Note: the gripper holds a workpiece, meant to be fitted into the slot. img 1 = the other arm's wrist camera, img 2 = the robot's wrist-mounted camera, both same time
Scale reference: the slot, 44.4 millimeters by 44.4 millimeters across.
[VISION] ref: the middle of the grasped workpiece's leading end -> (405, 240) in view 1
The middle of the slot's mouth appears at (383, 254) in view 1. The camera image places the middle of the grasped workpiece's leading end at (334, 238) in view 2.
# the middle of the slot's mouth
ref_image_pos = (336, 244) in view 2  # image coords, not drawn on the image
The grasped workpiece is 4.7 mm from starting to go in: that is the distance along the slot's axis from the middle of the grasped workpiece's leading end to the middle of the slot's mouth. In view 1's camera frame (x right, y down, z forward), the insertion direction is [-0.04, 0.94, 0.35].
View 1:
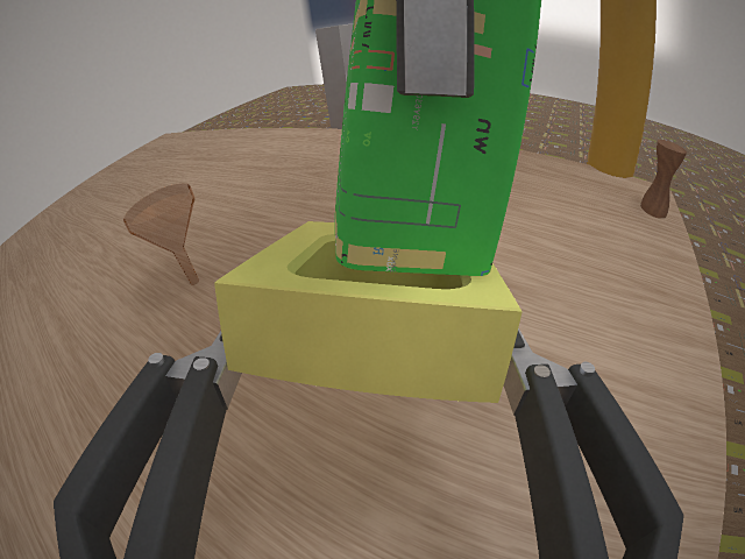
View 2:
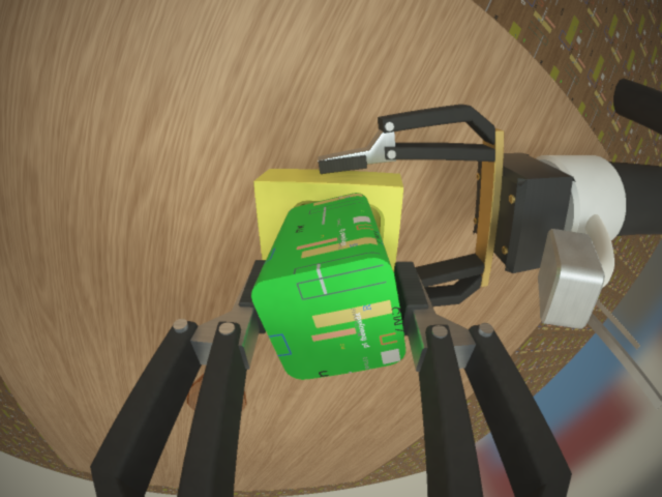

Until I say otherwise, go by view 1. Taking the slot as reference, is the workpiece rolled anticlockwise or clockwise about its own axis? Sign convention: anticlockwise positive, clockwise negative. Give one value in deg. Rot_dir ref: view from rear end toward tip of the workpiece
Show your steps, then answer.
Across its tip, its midline runs from (334, 236) to (470, 245)
Matched to the slot, that would run from (336, 229) to (474, 252)
So it's rolled about 15° anticlockwise
Answer: 15
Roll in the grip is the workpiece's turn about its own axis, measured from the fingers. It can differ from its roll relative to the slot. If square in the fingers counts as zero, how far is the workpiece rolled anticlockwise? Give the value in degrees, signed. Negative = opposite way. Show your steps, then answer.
Across its tip, its midline runs from (334, 236) to (470, 245)
Square in the fingers, that would run from (336, 229) to (474, 252)
So it's rolled about 15° anticlockwise
Answer: 15
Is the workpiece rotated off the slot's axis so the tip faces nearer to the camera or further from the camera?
Further
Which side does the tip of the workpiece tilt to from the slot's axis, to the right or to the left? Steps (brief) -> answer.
Tip at (405, 240)
30 mm back along its center line: (421, 138)
If it were straight, that would be at (412, 137)
The difference has a component of 8.4 px to the right
At about 3.65 px/mm, that's 8.4 / 3.65 = 2.3 mm
Its rear end leans asin(2.3 / 30) = 4° that way, so its tip points to the left
Answer: Left
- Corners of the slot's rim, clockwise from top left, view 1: (286, 272), (329, 233), (452, 243), (467, 288)
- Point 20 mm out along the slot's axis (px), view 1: (387, 187)
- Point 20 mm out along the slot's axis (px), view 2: (331, 264)
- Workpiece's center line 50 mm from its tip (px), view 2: (333, 291)
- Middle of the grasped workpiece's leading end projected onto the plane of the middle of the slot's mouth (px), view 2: (335, 234)
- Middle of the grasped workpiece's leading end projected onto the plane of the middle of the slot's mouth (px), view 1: (404, 255)
